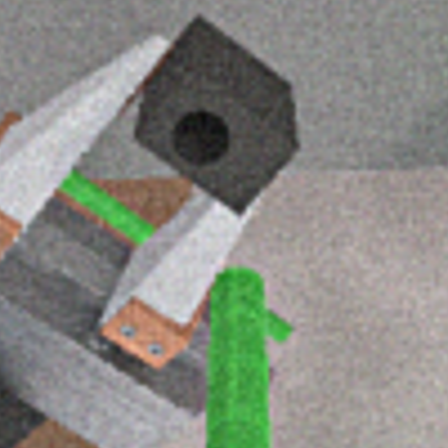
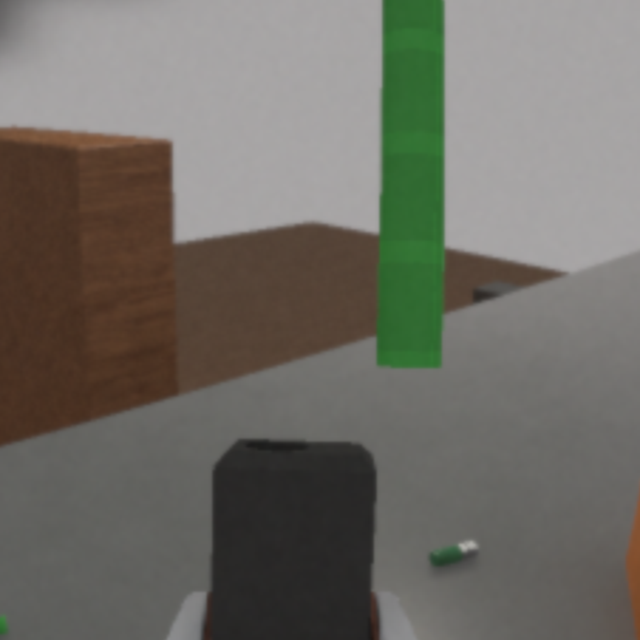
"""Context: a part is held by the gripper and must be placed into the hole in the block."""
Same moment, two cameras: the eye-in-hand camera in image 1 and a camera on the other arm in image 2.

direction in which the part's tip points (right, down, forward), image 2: [-0.03, 1.00, -0.05]

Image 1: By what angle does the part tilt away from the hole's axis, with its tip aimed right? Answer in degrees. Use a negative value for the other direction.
0
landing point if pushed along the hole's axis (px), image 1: [238, 253]
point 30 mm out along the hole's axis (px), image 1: [196, 205]
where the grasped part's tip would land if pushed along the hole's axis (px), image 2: [404, 464]

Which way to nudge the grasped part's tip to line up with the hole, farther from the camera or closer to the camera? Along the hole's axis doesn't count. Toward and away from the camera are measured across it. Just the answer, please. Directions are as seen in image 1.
closer

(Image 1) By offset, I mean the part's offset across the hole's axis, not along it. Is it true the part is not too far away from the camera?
No
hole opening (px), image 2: [277, 445]
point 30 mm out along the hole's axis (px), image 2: [282, 263]
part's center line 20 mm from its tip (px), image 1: [238, 345]
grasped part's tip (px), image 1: [238, 289]
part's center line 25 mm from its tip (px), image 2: [412, 195]
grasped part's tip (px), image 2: [408, 366]
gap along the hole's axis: 14.5 mm
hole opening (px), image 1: [201, 138]
